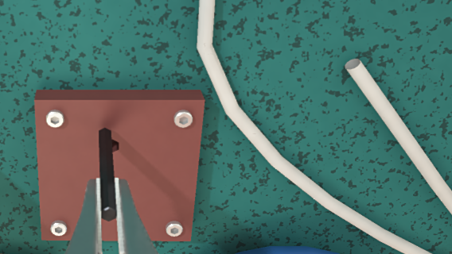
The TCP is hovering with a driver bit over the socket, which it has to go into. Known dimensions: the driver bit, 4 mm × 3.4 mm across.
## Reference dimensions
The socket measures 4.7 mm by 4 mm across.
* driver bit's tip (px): (104, 133)
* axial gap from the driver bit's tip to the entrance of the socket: 1.6 mm
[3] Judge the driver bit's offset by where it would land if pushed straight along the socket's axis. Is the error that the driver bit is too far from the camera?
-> No
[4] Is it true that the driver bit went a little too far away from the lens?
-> No
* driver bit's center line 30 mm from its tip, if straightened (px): (108, 209)
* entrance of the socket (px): (111, 146)
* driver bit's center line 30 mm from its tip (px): (108, 207)
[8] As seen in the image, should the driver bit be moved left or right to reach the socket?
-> Right
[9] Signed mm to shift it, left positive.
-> -1.7 mm
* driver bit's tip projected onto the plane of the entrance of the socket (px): (104, 129)
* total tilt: 1°
